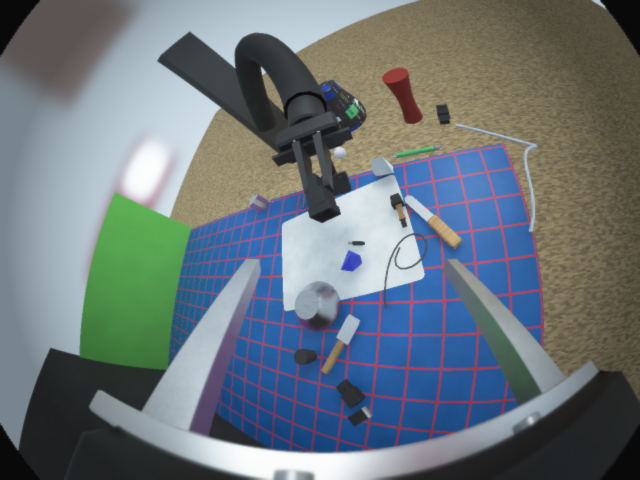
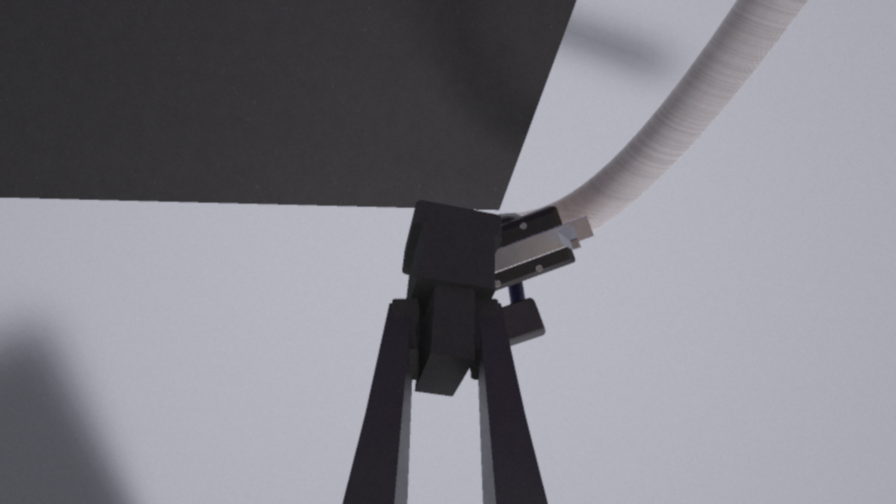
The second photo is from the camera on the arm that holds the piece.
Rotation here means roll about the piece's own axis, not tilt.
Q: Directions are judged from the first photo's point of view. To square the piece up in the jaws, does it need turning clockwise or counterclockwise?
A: clockwise
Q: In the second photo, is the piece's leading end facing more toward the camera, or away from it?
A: away
